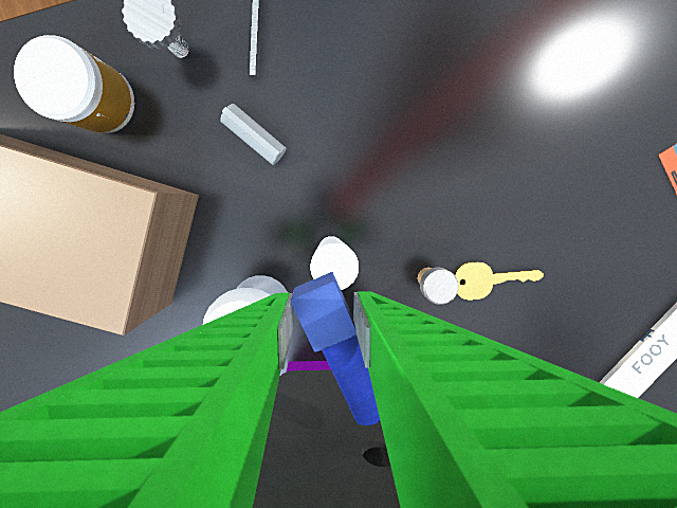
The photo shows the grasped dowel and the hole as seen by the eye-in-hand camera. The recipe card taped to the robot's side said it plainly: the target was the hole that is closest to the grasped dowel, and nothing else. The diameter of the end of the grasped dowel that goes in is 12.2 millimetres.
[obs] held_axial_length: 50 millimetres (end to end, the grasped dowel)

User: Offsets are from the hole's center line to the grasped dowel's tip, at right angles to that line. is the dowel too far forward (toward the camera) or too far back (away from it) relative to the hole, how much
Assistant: too far back, 1.6 mm
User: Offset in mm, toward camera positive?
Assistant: -1.6 mm
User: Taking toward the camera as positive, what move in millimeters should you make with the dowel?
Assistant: 1.6 mm
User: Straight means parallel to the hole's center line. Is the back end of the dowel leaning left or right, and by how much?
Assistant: Left, 22.7°
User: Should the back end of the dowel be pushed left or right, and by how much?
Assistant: Right, 22.7°
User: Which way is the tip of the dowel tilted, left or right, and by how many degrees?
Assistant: Right, 22.7 degrees
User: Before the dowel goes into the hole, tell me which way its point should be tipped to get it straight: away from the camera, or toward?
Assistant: Toward
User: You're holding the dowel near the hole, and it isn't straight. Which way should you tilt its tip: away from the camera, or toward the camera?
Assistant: toward
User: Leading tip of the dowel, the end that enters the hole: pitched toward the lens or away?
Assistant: Away
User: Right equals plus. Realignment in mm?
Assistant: 2.9 mm
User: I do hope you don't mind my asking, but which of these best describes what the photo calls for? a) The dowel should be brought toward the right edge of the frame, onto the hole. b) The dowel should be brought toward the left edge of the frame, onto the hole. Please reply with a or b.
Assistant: a
